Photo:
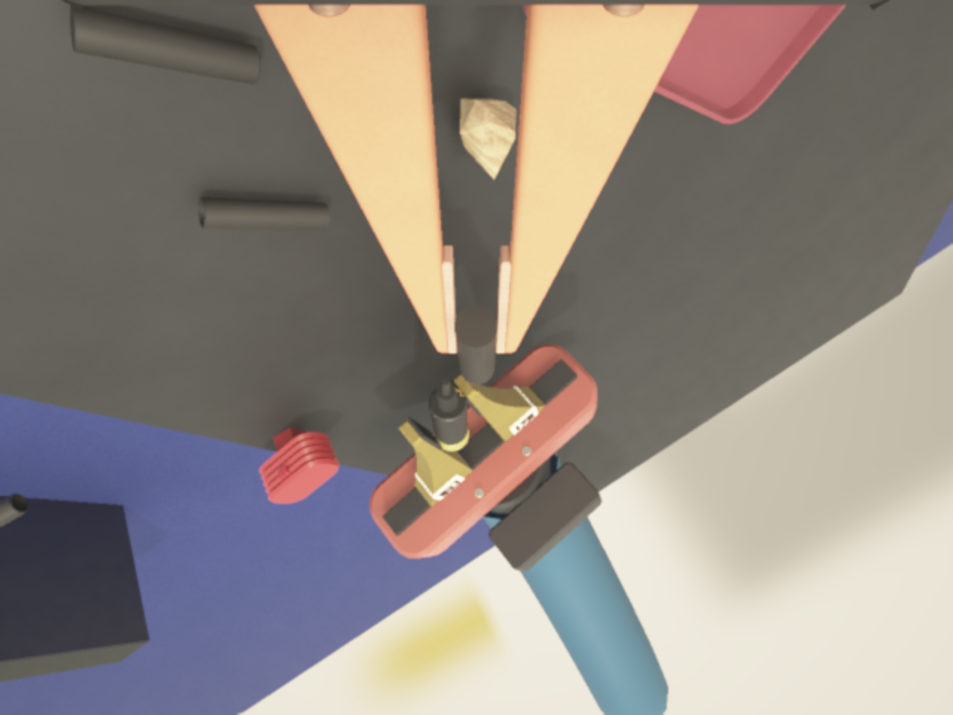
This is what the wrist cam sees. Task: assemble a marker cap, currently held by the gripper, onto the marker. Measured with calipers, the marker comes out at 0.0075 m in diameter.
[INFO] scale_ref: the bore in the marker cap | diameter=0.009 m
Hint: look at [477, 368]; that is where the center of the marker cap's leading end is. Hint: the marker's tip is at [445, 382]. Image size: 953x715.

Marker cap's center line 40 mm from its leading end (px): [476, 333]
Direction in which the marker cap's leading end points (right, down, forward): [0.01, 0.24, 0.97]
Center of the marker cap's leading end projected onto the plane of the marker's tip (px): [477, 378]
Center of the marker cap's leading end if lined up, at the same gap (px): [443, 371]
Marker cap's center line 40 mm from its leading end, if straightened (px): [477, 307]
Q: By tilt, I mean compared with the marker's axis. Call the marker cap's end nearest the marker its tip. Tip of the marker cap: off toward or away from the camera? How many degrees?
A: Away, 11°
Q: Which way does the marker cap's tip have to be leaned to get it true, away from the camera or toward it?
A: Toward
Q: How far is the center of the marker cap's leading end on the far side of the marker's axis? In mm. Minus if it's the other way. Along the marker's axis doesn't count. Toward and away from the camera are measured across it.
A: 0.6
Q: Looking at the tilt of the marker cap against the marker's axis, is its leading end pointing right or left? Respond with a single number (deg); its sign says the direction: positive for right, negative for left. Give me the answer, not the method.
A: 1
